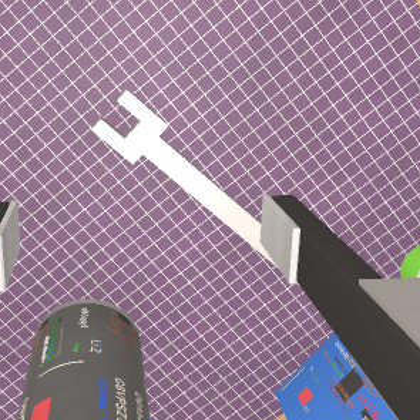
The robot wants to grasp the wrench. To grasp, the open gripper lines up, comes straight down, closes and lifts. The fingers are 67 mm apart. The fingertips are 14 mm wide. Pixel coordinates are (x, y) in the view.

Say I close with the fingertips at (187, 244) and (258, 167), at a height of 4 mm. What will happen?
It's held firmly, and lifts cleanly.
